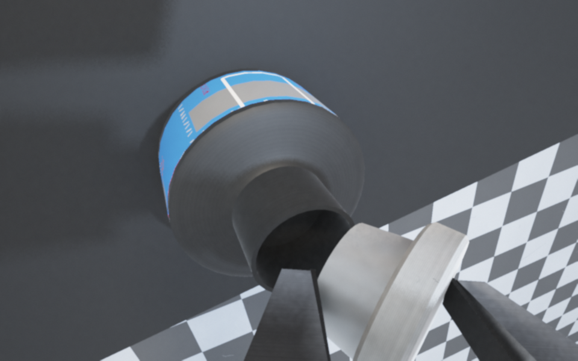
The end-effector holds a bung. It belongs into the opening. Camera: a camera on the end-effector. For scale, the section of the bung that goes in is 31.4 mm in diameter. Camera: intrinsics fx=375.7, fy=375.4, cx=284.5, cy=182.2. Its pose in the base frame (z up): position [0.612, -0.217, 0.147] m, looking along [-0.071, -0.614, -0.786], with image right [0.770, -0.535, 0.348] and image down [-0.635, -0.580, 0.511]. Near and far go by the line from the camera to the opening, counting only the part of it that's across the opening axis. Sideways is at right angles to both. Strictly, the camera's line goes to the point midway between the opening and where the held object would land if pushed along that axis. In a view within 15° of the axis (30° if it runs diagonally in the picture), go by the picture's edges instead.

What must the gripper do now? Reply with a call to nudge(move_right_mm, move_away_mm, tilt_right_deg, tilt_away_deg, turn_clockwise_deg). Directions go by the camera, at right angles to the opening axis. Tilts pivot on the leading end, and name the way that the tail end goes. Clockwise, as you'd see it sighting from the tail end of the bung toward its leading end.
nudge(-4.9, 7.7, -27, -18, 0)

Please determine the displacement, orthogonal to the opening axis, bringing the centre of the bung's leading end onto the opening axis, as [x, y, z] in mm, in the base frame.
[-6.1, -6.8, 0.0]

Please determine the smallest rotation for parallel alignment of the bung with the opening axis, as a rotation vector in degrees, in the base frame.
[-21, -24, 0]

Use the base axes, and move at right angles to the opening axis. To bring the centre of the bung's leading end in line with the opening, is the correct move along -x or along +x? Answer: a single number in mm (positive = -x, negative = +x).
+6.1

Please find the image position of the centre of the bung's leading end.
(339, 273)

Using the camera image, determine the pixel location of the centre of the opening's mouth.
(306, 252)

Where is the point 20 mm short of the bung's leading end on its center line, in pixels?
(413, 315)

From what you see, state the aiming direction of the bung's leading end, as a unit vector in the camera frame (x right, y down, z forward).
[-0.79, -0.38, 0.48]

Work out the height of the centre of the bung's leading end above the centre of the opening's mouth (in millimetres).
18.6 mm

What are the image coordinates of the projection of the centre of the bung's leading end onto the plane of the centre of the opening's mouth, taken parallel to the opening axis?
(310, 229)

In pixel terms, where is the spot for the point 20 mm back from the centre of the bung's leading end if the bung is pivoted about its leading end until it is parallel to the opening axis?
(382, 338)
